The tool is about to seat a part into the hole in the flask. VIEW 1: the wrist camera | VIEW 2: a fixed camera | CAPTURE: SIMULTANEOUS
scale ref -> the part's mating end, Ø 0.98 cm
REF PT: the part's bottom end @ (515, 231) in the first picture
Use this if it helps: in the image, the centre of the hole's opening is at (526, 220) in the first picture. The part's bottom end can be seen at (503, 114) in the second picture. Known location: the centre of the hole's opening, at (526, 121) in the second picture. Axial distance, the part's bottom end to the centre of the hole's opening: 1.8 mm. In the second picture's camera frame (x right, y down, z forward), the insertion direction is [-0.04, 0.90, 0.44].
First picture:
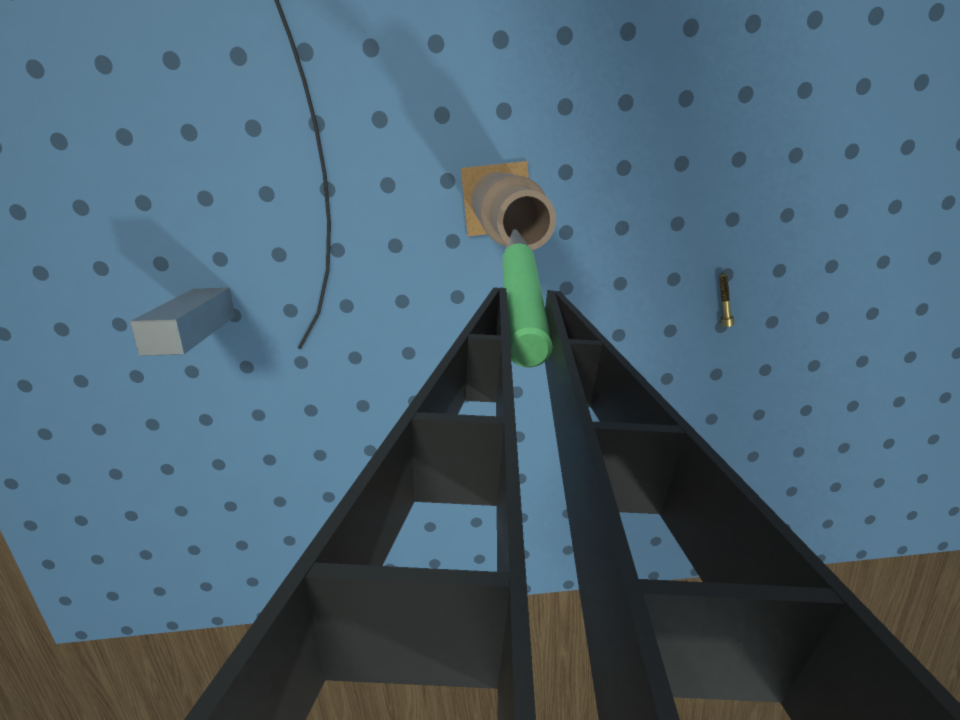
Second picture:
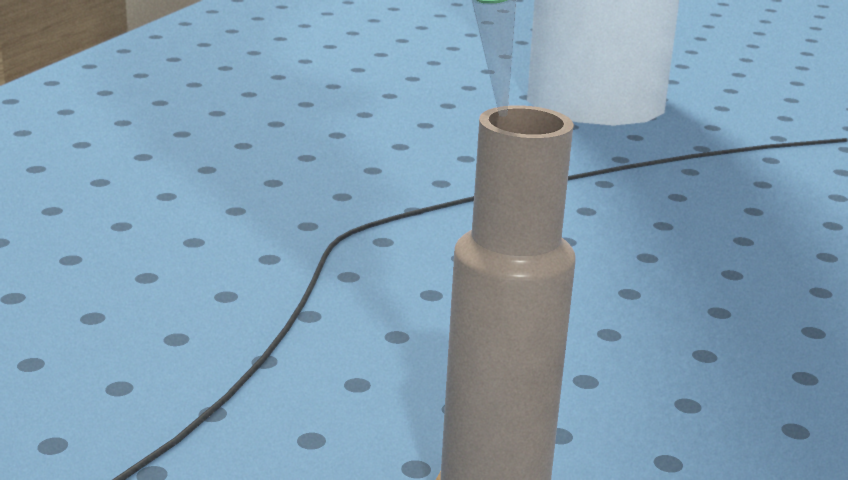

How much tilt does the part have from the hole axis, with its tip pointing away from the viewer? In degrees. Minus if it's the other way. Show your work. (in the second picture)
If it were straight, the part would be seen about 71° from end-on
It's seen about 64° from end-on
Its rear end leans 71 - 64 = 7° toward the viewer, so its tip points away from the viewer
Final answer: 7
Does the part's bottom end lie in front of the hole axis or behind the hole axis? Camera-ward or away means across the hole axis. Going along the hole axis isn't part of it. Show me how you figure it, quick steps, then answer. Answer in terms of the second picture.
Tip at (503, 114), hole at (526, 121)
Gap along the axis ≈ 1.8 mm
Pushed straight in, it lands at (502, 122)
Its miss has a component of 2.9 px toward the viewer
Scale that way ≈ 1.48 px/mm
Offset = 2.9 / 1.48 = 2.0 mm
Final answer: in front
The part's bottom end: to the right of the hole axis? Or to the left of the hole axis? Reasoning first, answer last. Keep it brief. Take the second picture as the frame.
Tip at (503, 114), hole at (526, 121)
Gap along the axis ≈ 1.8 mm
Pushed straight in, it lands at (502, 122)
Its miss has a component of 23.5 px to the left
Scale that way ≈ 4.37 px/mm
Offset = 23.5 / 4.37 = 5.4 mm
Final answer: left
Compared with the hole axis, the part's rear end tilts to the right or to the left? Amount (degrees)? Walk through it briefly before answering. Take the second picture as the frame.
Tip at (503, 114)
20 mm back along its center line: (496, 32)
If it were straight, that would be at (509, 28)
The difference has a component of 12.5 px to the left
At about 4.55 px/mm, that's 12.5 / 4.55 = 2.7 mm
Its rear end leans asin(2.7 / 20) = 8° that way, so its tip points to the right
Final answer: left, 8°
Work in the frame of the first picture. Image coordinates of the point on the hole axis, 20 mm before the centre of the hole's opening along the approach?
(535, 227)
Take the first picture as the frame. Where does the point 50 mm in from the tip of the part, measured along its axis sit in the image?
(521, 284)
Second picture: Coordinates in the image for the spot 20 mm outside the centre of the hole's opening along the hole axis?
(533, 36)
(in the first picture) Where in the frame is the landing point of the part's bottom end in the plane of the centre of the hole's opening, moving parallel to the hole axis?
(514, 231)
